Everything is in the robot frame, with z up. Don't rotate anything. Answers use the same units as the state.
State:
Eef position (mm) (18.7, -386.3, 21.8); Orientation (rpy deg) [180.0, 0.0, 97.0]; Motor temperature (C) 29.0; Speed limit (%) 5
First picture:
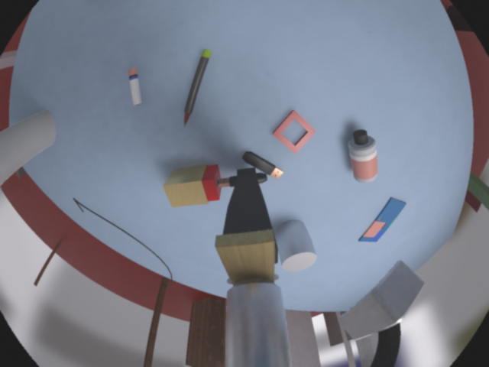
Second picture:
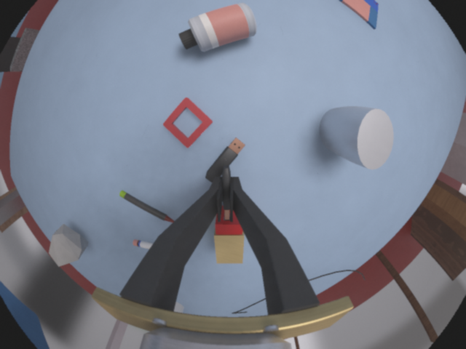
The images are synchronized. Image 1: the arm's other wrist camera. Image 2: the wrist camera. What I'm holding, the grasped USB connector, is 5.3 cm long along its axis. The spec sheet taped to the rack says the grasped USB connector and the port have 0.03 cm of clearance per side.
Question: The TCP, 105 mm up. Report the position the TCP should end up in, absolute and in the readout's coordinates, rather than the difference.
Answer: (18.7, -386.3, 126.8)

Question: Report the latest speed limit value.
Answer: 5%
